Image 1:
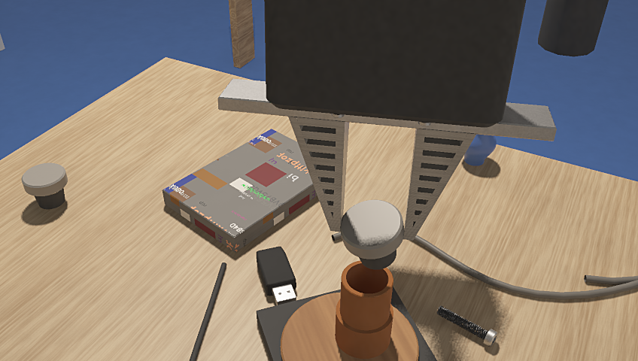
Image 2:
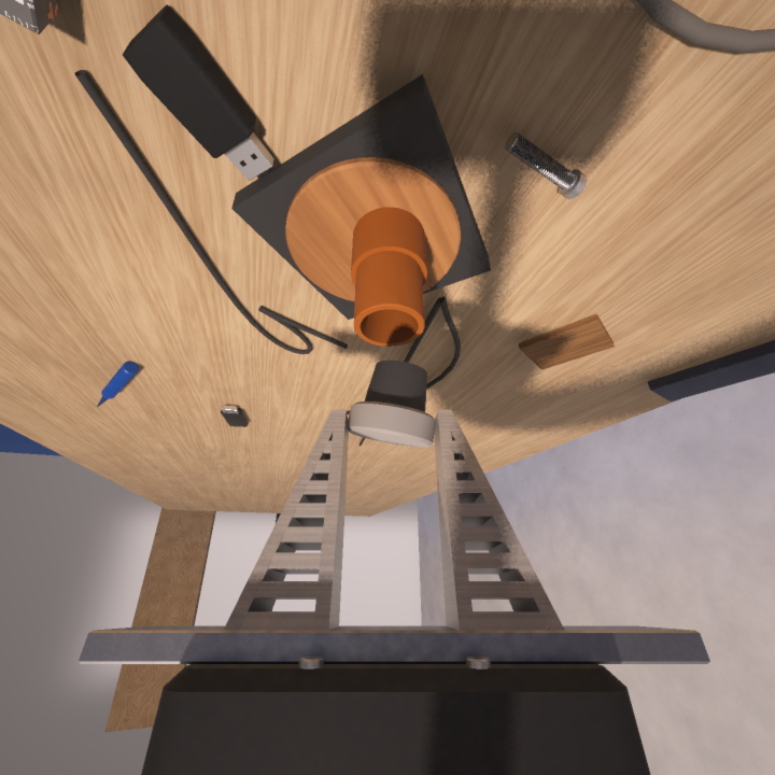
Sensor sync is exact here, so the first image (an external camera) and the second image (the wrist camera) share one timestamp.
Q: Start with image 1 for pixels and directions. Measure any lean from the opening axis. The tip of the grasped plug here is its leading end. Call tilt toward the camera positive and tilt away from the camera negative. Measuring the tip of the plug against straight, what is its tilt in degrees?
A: -11°
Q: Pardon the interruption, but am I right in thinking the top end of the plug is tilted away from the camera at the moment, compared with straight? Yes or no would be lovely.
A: No
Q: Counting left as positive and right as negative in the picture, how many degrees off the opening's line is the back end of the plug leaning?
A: 11°
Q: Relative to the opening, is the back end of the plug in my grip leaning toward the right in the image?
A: No
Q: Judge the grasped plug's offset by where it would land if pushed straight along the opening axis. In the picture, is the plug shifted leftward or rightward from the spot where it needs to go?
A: It's shifted rightward.
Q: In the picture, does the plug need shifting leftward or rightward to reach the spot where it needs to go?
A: It needs shifting leftward.
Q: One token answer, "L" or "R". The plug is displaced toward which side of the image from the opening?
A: R
